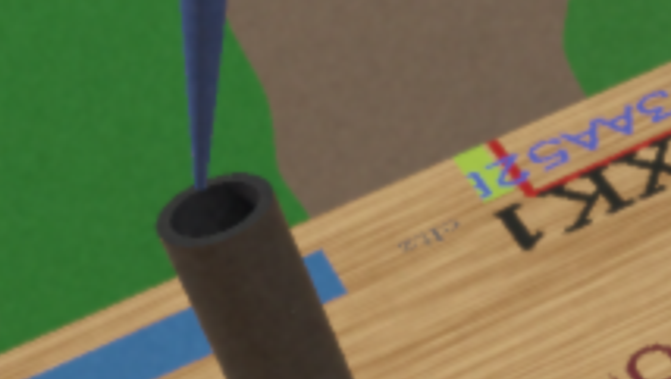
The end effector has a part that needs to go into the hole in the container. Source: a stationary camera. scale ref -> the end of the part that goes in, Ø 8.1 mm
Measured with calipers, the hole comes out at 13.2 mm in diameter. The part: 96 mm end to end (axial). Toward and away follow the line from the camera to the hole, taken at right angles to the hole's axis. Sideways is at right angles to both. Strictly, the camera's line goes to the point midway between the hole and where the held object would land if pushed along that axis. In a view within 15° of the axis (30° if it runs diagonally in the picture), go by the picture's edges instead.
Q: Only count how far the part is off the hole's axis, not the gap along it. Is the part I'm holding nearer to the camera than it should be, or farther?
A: It's nearer than it should be.
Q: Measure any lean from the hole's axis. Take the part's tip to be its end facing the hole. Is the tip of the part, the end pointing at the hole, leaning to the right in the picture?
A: No
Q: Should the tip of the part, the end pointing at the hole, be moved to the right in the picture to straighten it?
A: Yes
